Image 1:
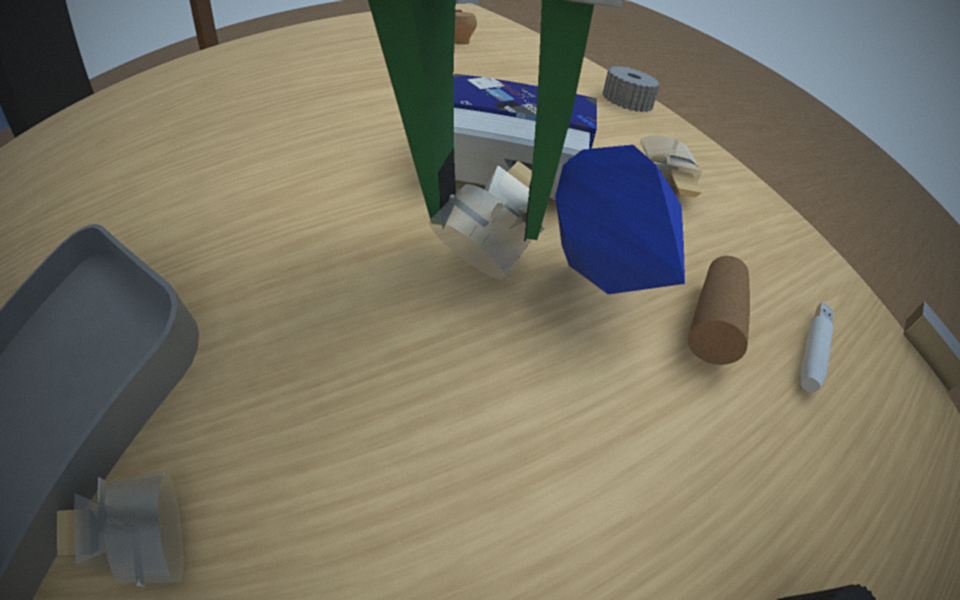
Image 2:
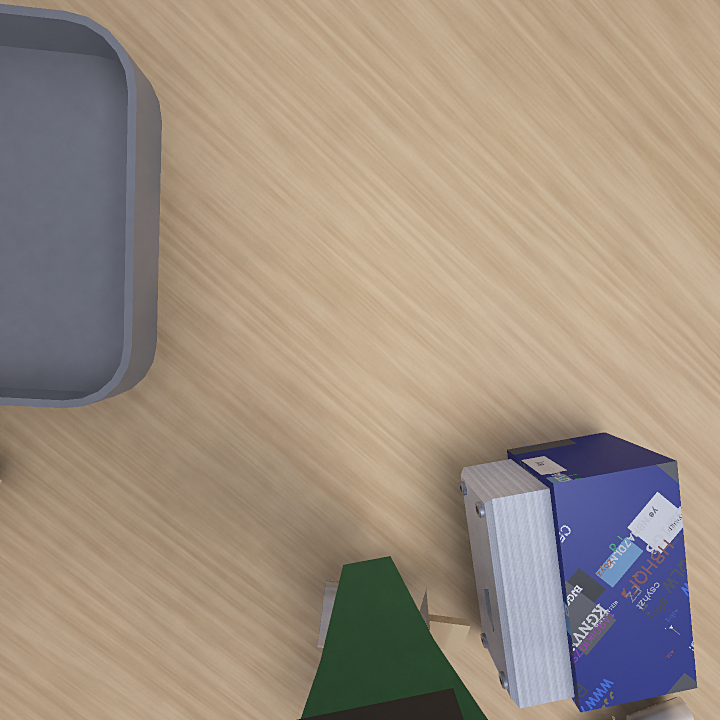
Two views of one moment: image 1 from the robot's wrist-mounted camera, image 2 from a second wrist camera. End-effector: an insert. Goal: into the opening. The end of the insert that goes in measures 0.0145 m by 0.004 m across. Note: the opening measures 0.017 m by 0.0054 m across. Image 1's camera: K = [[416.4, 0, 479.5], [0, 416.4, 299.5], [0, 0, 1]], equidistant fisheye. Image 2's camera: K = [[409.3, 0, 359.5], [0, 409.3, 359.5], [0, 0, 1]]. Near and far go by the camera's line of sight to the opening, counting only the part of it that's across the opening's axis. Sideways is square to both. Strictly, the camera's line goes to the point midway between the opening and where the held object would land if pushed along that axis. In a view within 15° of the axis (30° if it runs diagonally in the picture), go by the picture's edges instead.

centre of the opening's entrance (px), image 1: (522, 167)
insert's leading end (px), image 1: (530, 174)
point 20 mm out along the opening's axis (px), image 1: (514, 192)
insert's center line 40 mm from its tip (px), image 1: (480, 232)
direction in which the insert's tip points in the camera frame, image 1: [0.51, -0.69, 0.51]
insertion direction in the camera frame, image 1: [0.23, -0.74, 0.62]
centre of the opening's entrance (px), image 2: (488, 606)
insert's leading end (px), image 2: (464, 633)
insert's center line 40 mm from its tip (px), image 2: (348, 617)
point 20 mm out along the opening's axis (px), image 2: (432, 617)
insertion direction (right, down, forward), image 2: [0.99, -0.16, 0.05]
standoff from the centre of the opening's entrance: 11 mm
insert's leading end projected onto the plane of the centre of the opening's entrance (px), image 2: (494, 627)
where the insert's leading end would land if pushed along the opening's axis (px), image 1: (534, 161)

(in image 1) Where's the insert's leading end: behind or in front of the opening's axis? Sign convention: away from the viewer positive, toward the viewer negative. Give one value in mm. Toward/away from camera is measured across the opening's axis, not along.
-4

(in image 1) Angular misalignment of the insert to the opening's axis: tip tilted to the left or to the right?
right

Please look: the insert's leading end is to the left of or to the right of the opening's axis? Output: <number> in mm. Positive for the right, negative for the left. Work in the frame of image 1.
4

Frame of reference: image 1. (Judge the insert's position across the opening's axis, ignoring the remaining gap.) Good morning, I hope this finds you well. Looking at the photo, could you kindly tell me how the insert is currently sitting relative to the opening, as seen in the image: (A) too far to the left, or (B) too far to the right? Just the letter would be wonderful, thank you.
B

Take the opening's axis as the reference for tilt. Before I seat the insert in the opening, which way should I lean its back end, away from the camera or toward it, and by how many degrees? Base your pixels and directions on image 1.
Toward the camera, by 6 degrees.

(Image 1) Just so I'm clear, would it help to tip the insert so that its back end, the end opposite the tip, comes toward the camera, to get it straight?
Yes

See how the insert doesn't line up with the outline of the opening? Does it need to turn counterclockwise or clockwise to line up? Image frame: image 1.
counterclockwise

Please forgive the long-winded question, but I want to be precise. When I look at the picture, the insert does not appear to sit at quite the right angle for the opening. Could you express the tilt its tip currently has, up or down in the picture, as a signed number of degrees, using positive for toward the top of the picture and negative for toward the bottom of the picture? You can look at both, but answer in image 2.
-15°
